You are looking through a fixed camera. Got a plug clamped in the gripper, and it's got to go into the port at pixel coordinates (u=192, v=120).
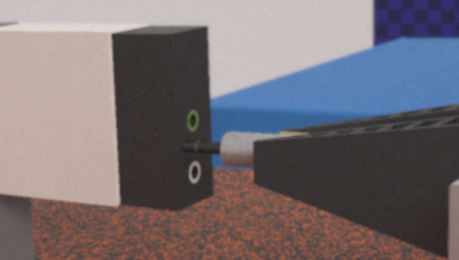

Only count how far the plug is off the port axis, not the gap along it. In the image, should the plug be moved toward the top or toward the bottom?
Top

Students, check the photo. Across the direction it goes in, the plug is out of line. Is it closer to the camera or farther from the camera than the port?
Closer

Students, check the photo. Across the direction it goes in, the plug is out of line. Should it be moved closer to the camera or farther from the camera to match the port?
Farther

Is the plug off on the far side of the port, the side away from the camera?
No

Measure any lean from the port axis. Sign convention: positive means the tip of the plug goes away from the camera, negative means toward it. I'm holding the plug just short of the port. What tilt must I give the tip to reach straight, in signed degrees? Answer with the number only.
3

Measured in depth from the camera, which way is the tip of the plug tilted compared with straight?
Toward the camera
